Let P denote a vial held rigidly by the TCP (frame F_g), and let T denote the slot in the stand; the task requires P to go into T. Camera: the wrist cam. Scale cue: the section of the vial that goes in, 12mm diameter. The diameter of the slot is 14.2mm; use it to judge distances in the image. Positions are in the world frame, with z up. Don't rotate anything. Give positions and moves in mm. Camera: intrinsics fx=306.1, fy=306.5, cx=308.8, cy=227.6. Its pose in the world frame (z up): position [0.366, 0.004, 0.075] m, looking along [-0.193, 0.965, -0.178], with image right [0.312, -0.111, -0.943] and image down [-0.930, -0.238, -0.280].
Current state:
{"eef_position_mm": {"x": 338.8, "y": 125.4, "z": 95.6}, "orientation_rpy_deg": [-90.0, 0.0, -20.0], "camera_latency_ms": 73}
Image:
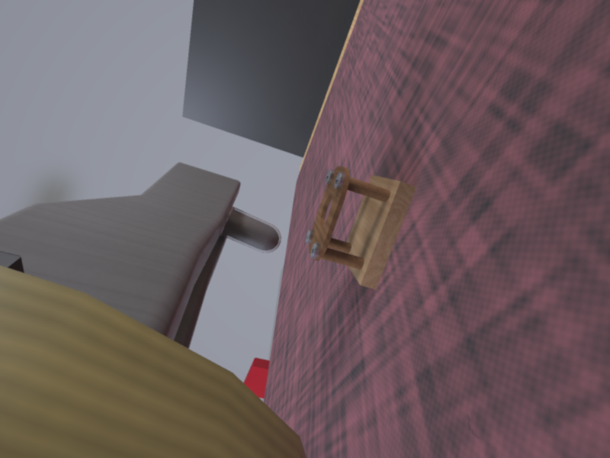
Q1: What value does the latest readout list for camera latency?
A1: 73 ms

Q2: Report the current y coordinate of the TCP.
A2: 125.4
